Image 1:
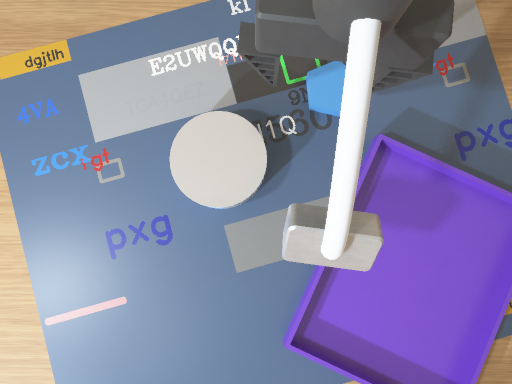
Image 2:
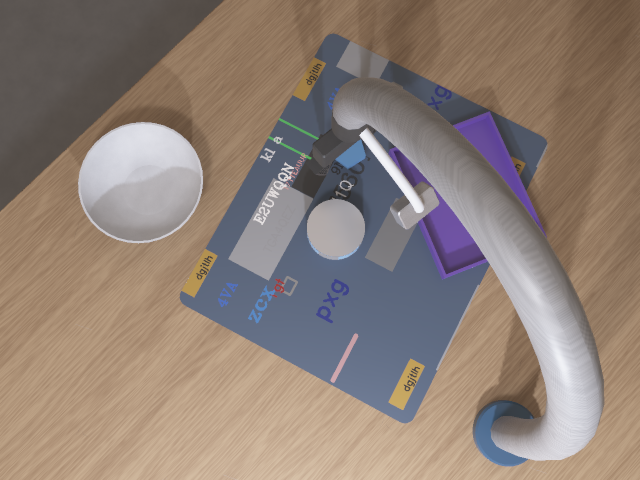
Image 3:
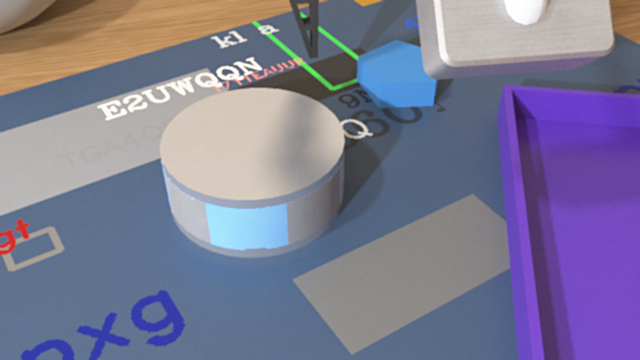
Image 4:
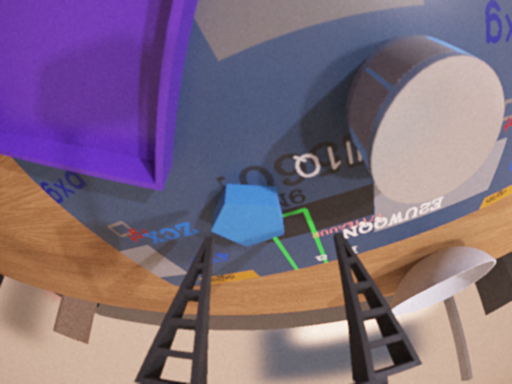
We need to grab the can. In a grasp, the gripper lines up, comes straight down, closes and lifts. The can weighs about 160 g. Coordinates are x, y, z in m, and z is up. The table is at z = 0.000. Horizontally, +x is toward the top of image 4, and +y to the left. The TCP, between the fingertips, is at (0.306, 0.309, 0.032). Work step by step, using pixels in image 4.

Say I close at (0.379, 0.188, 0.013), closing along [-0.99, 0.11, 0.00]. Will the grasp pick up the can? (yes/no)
Open fingertips: (443, 172) and (494, 80)
Their height above the table: 0.013 m
Way in: clear.
The fingers overlap it by 0.022 m from their tips.
They only catch its edge, so the first finger pushes it aside.
Answer: no
